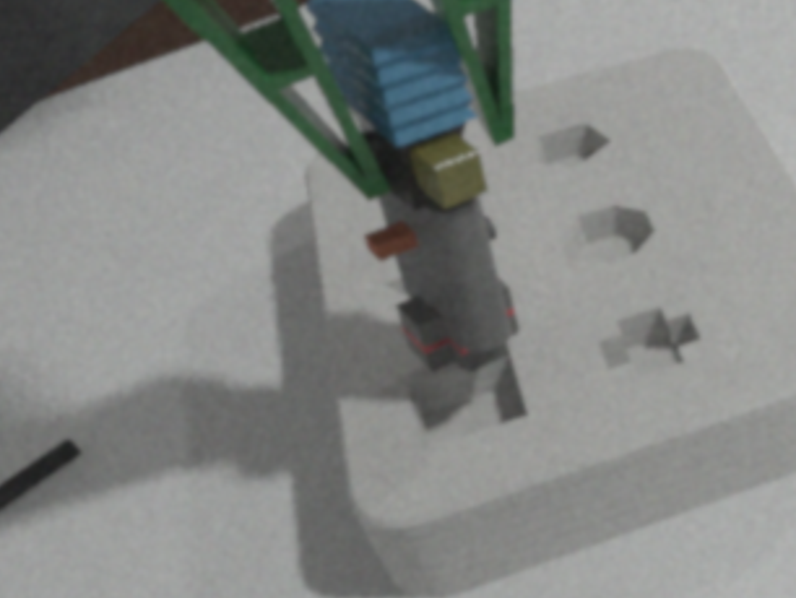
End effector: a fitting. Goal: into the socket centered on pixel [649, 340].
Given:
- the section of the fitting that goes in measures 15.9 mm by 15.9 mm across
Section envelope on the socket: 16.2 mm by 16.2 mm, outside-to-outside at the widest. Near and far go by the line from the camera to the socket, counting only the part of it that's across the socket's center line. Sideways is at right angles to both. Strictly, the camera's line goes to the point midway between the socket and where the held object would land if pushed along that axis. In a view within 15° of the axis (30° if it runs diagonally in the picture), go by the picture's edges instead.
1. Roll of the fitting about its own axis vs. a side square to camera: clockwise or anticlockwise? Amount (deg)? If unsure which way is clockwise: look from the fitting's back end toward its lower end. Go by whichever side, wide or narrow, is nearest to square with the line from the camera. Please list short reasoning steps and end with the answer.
Across its lower end, its midline runs from (422, 361) to (506, 323)
Square to the camera, that would run from (417, 353) to (511, 332)
So it's rolled about 20° anticlockwise
Final answer: 20° anticlockwise
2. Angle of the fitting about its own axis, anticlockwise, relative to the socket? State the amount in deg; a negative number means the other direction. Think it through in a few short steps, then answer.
Across its lower end, its midline runs from (422, 361) to (506, 323)
Matched to the socket, that would run from (417, 353) to (511, 332)
So it's rolled about 20° anticlockwise
Final answer: +20
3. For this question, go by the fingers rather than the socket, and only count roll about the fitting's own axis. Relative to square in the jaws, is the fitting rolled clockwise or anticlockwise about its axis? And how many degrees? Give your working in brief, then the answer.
Across its lower end, its midline runs from (422, 361) to (506, 323)
Square in the fingers, that would run from (419, 357) to (509, 328)
So it's rolled about 11° anticlockwise
Final answer: 11° anticlockwise
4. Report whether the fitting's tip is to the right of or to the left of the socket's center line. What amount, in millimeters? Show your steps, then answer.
Lower end at (465, 342), socket at (649, 340)
Gap along the axis ≈ 4.9 mm
Pushed straight in, it lands at (474, 363)
Its miss has a component of 172.6 px to the left
Scale that way ≈ 6.11 px/mm
Offset = 172.6 / 6.11 = 28.2 mm
Final answer: 28.2 mm left
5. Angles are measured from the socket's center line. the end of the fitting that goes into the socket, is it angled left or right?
left
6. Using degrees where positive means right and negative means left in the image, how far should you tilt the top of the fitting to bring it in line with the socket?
-7°
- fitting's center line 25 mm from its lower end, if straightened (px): (413, 222)
